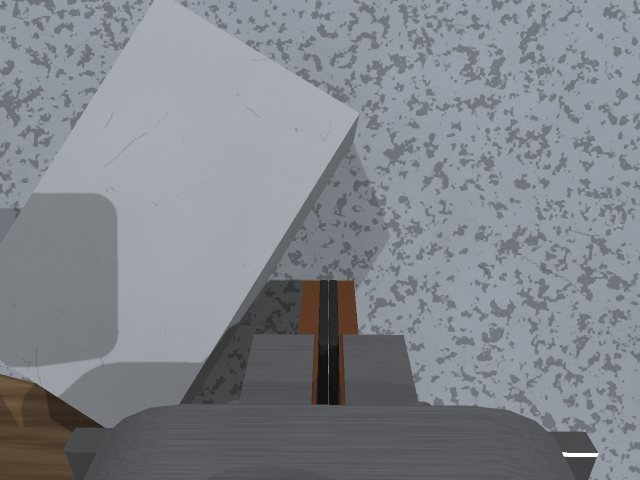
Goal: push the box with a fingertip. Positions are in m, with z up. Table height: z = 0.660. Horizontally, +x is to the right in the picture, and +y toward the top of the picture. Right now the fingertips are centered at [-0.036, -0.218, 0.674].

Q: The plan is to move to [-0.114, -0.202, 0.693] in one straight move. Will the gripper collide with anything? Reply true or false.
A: true

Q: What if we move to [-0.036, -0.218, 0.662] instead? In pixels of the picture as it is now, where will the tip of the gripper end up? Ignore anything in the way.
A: [328, 306]

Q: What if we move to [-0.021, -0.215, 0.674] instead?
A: [378, 301]
